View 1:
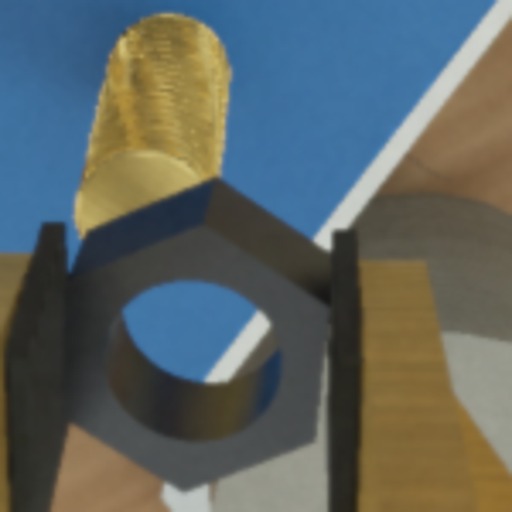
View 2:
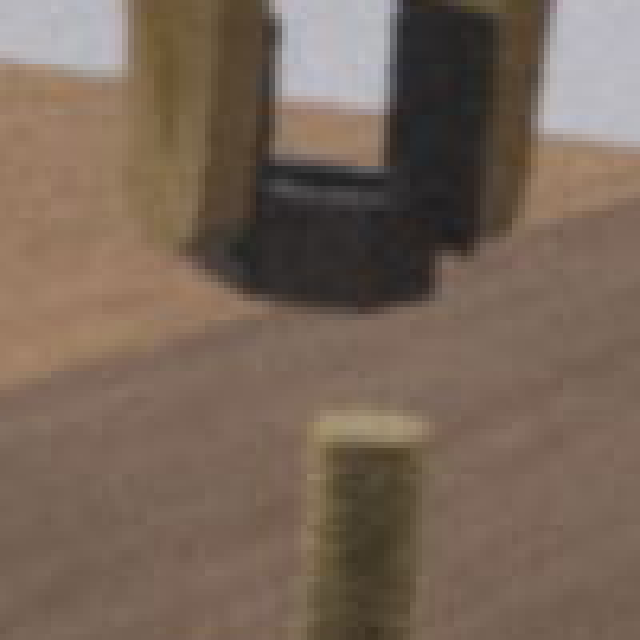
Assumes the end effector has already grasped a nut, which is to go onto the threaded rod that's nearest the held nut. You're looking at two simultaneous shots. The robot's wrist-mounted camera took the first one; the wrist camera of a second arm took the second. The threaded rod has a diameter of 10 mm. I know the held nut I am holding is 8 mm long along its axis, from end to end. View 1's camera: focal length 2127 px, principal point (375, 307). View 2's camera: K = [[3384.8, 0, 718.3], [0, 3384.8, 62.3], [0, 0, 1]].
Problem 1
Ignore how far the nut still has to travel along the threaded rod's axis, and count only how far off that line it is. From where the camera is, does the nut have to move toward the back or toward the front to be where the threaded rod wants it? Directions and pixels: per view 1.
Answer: front
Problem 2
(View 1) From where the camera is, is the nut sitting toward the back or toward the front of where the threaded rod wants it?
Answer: back
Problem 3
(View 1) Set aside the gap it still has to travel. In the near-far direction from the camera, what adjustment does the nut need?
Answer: Move it nearer the camera.
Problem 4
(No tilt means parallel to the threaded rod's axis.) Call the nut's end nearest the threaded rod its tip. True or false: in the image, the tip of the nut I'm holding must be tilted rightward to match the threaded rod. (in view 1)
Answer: False
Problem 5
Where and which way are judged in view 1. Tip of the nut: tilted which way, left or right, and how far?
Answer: 3° to the right
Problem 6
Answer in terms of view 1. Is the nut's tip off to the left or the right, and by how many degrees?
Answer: The right, 3°
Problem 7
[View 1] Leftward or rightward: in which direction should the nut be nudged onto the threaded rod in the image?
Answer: Leftward
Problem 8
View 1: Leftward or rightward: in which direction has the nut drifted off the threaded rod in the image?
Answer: Rightward
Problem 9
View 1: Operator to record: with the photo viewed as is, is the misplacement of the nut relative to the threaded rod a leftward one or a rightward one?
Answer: Rightward
